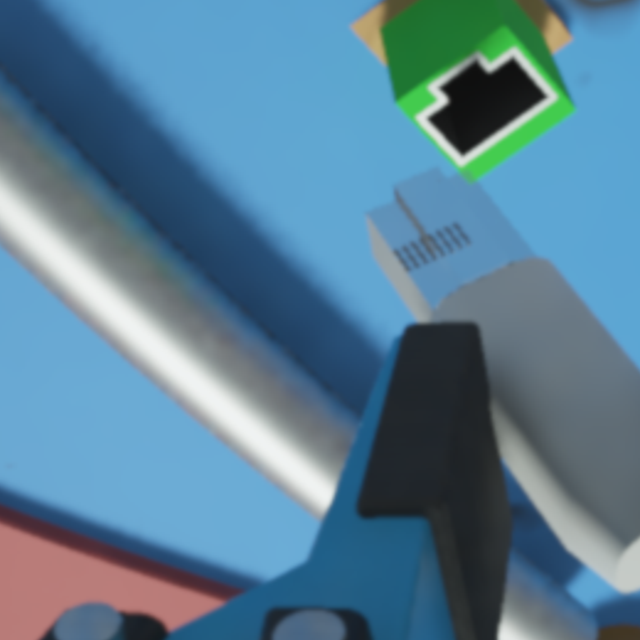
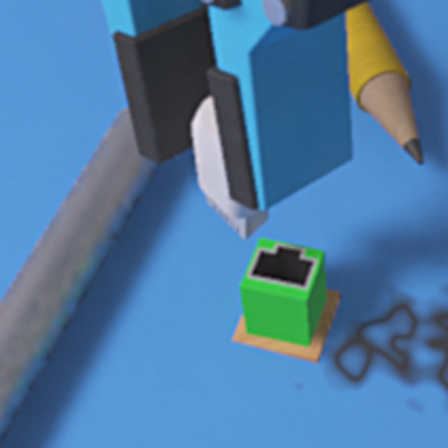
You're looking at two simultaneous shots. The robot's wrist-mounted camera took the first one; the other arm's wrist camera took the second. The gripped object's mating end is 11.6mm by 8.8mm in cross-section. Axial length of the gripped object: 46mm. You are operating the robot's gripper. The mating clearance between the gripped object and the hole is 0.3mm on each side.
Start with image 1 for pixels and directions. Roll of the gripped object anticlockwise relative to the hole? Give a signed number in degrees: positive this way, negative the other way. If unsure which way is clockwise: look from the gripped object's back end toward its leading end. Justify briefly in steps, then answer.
Across its leading end, its midline runs from [368, 233] to [469, 189]
Matched to the hole, that would run from [377, 248] to [461, 173]
So it's rolled about 29° clockwise
Answer: -29

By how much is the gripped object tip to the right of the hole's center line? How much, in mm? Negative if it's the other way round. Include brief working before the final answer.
Leading end at [419, 211], hole at [487, 107]
Gap along the axis ≈ 13.1 mm
Pushed straight in, it lands at [403, 142]
Its miss has a component of 89.6 px to the left
Scale that way ≈ 9.13 px/mm
Offset = 89.6 / 9.13 = 9.8 mm
Answer: -9.8

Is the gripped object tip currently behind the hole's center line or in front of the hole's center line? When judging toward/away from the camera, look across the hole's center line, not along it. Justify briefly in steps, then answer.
Image 1: leading end at [419, 211], hole at [487, 107]
Image 2: leading end at [237, 211], hole at [282, 268]
Let g be the gap along the axis, d the offset away from image 1's camera, and s the offset to the right in image 1
s ≈ -9.8 mm
In image 1 it looks 8.0 mm out along the axis: 0.54 g + 0.84 d + 0.05 s = 8.0
In image 2 it looks 12.7 mm out along the axis: 0.62 g - 0.55 d - 0.56 s = 12.7
Solving: g = 13.1 mm, d = 1.7 mm
Answer: Behind

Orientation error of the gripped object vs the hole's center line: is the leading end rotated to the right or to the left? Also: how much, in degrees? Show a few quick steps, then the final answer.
Leading end at [419, 211]
30 mm back along its center line: [574, 418]
If it were straight, that would be at [466, 412]
The difference has a component of 101.9 px to the right
At about 11.52 px/mm, that's 101.9 / 11.52 = 8.8 mm
Its back end leans asin(8.8 / 30) = 17° that way, so its leading end points to the left
Answer: 17 degrees left

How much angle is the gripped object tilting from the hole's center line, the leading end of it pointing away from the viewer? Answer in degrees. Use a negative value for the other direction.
-13

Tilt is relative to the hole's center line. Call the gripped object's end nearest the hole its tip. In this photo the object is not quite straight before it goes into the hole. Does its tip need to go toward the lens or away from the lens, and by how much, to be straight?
Away from the lens, 13°
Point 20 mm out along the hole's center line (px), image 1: [521, 212]
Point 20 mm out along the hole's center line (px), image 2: [276, 206]
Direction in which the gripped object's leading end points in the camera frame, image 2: [-0.06, 0.33, 0.94]
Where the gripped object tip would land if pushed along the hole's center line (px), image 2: [243, 251]

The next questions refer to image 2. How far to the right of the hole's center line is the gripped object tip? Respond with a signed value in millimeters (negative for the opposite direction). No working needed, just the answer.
-7.9
